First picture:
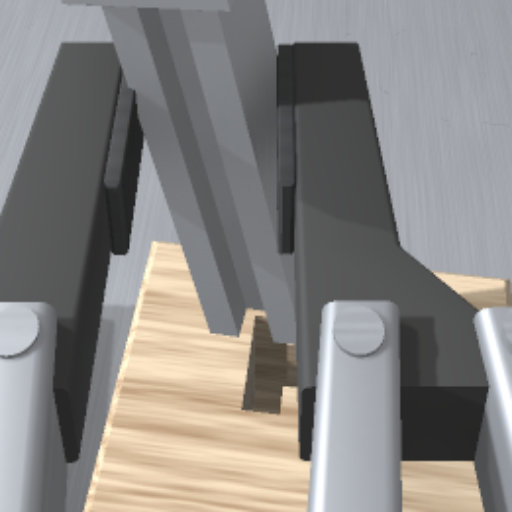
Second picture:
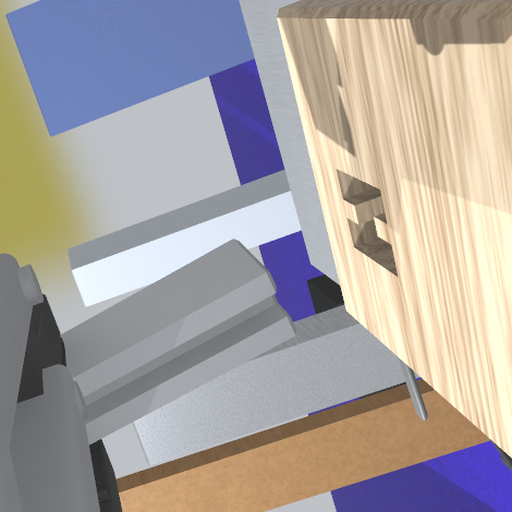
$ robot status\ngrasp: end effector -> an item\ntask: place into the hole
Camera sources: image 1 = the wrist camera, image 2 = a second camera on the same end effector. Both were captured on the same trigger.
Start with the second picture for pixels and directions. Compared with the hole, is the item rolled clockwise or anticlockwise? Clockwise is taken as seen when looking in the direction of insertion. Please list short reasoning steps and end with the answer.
Across its tip, its midline runs from (253, 255) to (279, 311)
Matched to the hole, that would run from (252, 254) to (281, 312)
So it's rolled about 7° clockwise
Final answer: clockwise
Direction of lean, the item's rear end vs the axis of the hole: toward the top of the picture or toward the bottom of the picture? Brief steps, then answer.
Tip at (267, 284)
30 mm back along its center line: (109, 369)
If it were straight, that would be at (97, 343)
The difference has a component of 29.0 px toward the bottom of the picture
At about 5.88 px/mm, that's 29.0 / 5.88 = 4.9 mm
Its rear end leans asin(4.9 / 30) = 9° that way, so its tip points toward the top of the picture
Final answer: down
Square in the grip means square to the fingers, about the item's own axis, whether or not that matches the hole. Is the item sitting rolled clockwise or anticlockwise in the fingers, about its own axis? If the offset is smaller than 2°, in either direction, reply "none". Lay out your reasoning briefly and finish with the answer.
Across its tip, its midline runs from (253, 255) to (279, 311)
Square in the fingers, that would run from (250, 252) to (283, 314)
So it's rolled about 14° clockwise
Final answer: clockwise
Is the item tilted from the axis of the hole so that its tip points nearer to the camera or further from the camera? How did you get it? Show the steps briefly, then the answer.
If it were straight, the item would be seen about 79° from end-on
It's seen about 81° from end-on
Its rear end leans 81 - 79 = 2° further from the camera, so its tip points nearer to the camera
Final answer: nearer
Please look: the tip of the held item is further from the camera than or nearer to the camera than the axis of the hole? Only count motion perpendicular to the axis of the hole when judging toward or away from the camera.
further
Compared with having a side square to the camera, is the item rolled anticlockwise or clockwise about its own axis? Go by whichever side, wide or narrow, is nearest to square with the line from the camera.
clockwise
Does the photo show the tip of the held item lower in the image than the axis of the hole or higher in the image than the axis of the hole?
lower
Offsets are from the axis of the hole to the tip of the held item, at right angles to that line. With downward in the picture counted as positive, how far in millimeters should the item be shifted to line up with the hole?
-4.4 mm
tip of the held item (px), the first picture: (268, 297)
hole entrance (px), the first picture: (296, 366)
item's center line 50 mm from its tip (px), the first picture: (199, 46)
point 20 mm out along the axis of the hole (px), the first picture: (299, 285)
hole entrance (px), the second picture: (365, 220)
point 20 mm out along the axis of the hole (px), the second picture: (247, 262)
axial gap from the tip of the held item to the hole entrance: 18.1 mm
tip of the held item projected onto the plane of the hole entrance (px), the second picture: (374, 246)
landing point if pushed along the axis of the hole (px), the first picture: (267, 369)
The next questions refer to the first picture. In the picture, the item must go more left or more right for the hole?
More right
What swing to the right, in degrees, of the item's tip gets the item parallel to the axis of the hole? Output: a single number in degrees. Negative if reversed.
-10
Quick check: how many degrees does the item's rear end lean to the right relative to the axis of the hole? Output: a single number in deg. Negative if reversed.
-10
